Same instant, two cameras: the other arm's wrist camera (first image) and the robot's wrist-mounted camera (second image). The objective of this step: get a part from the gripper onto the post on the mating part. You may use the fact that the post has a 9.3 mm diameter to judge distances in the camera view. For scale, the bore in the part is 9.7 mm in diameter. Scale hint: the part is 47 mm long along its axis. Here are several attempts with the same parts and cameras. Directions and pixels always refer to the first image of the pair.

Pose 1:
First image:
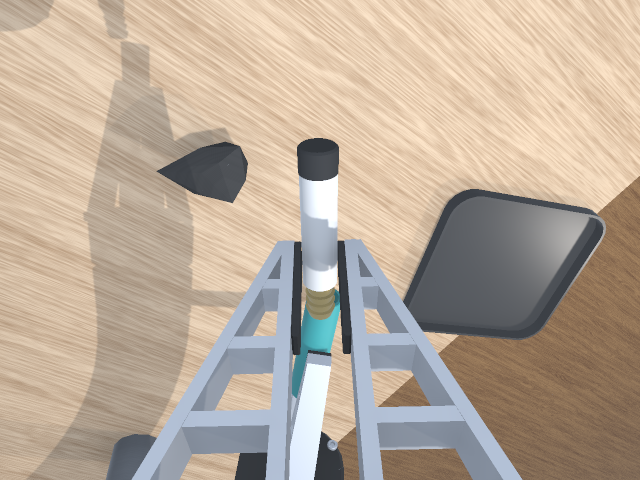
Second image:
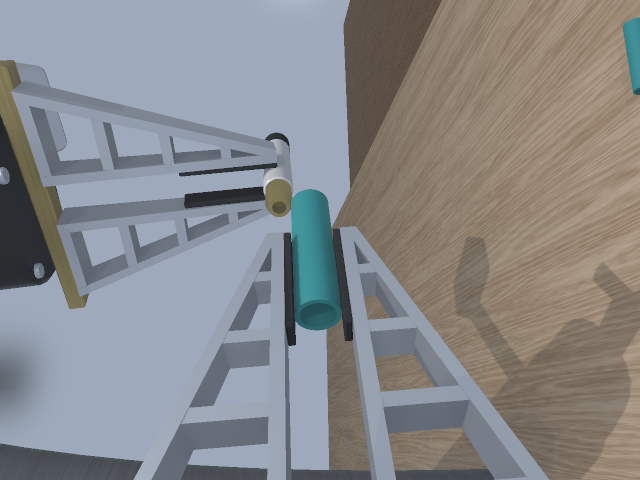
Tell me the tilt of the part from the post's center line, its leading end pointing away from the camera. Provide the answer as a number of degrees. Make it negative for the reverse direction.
2

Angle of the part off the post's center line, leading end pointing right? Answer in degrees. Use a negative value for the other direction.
10

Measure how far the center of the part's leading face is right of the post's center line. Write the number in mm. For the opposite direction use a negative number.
1.6

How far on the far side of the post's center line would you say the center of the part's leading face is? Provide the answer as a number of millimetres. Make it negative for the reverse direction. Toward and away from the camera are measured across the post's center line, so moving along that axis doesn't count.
10.0
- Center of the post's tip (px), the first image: [320, 312]

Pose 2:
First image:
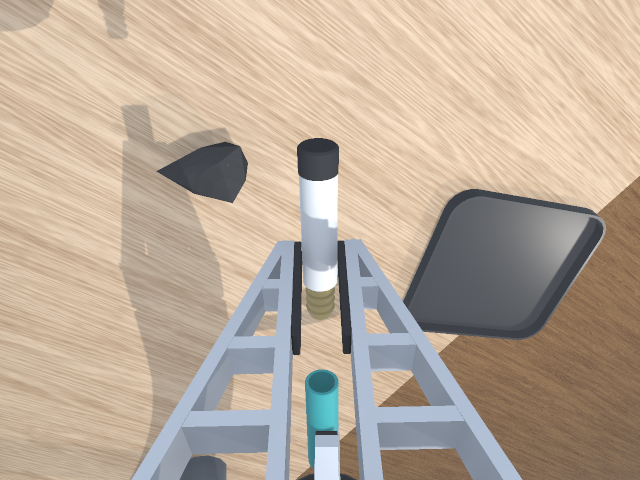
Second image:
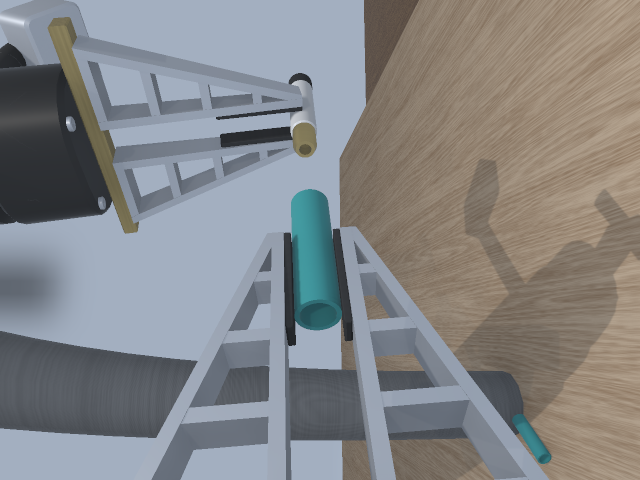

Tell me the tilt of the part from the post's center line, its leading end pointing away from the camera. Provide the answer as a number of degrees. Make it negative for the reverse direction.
0

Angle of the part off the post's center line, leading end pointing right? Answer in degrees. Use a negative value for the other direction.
0

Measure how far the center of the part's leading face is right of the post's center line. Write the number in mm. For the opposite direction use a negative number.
0.0

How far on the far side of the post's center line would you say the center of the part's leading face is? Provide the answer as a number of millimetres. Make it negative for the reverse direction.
0.0
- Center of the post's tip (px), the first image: [320, 312]

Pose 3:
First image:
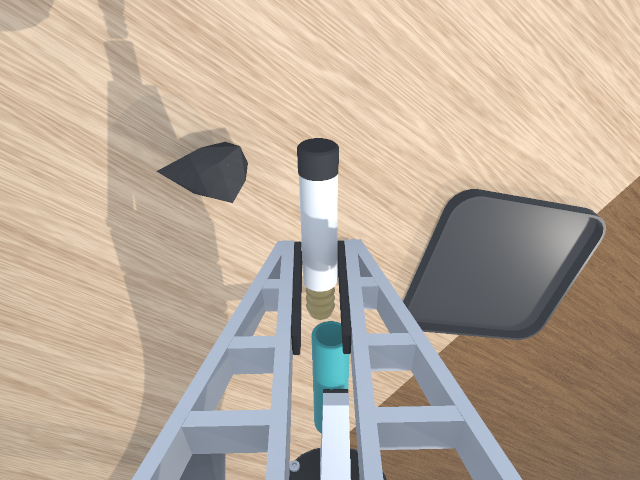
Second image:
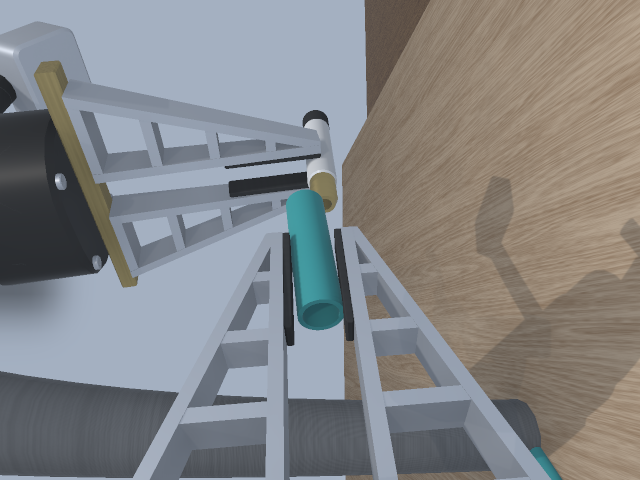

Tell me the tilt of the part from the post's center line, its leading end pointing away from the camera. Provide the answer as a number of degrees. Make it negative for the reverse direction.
-3

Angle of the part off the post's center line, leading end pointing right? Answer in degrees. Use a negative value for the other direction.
0

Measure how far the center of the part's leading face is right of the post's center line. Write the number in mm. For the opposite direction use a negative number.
3.2

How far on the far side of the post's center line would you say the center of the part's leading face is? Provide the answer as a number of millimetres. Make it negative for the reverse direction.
-6.8
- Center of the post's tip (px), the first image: [320, 312]

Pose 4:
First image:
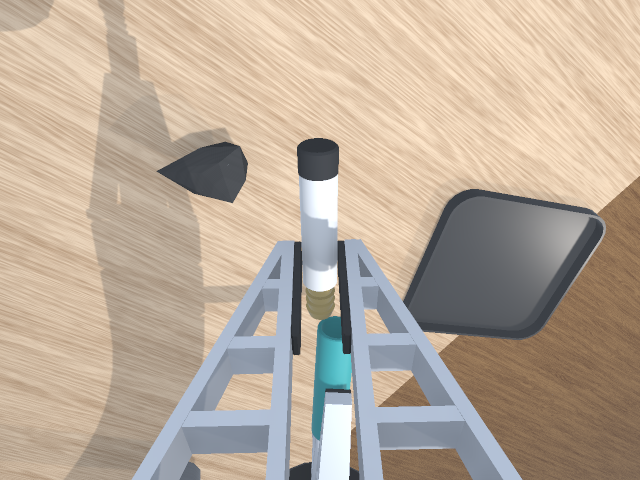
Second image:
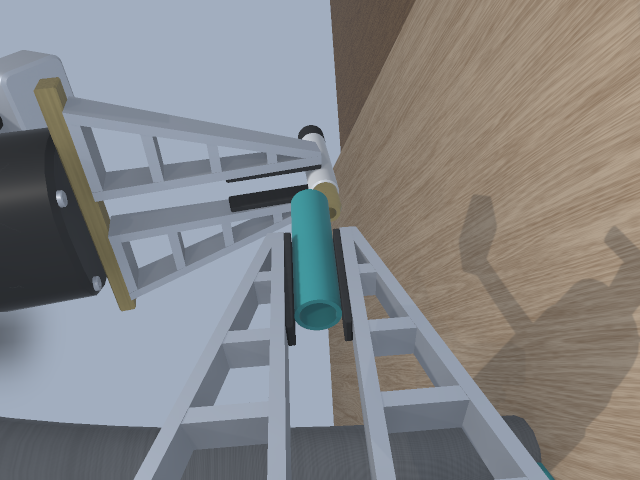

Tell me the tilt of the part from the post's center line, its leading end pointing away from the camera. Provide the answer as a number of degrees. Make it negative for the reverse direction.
4

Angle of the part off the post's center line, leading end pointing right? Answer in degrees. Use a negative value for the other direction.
4

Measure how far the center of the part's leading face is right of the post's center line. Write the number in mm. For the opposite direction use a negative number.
5.2

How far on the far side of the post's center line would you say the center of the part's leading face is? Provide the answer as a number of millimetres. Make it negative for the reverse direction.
-6.5
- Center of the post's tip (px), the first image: [320, 312]
